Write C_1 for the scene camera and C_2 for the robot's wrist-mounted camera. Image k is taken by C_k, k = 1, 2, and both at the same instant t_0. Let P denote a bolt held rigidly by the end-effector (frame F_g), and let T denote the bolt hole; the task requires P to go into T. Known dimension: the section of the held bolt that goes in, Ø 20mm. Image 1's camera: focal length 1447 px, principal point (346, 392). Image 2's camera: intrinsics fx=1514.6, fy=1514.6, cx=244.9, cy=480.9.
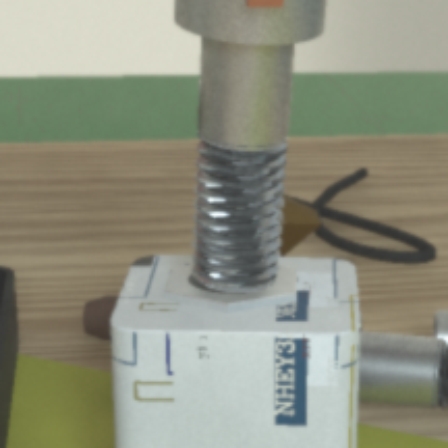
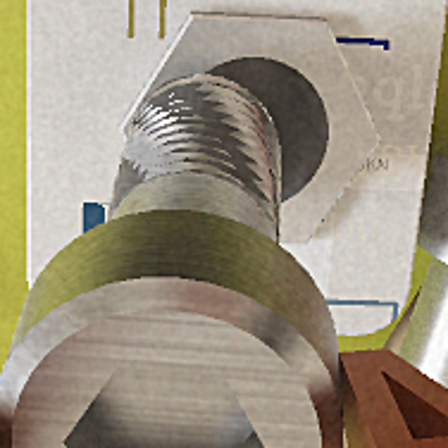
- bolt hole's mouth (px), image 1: (232, 279)
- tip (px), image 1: (234, 275)
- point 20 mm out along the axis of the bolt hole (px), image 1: (231, 194)
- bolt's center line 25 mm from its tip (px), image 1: (240, 170)
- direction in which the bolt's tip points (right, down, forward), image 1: [-0.09, 0.87, 0.48]
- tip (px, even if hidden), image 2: (203, 147)
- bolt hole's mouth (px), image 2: (251, 135)
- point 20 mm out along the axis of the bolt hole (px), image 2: (266, 185)
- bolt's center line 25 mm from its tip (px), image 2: (193, 226)
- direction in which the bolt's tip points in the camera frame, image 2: [0.02, -0.54, 0.84]
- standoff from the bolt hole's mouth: 3.0 mm
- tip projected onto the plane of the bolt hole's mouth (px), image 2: (202, 140)
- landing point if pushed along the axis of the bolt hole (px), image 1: (234, 288)

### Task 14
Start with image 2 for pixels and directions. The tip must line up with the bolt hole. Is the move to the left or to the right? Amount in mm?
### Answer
6.4 mm right

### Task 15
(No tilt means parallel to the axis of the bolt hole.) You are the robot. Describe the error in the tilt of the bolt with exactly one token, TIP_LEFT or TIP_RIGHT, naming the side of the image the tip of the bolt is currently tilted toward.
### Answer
TIP_RIGHT

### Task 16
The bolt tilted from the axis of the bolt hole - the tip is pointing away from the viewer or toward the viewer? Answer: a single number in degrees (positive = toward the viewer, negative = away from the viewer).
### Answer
1

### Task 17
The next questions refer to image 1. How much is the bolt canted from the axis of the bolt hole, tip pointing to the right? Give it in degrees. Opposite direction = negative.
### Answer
-3

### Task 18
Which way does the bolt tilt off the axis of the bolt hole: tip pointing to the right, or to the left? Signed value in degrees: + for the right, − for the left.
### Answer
-3

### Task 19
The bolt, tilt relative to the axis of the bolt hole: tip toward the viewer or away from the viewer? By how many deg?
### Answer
6 degrees away

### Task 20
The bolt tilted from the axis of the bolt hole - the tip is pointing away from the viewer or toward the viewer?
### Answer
away
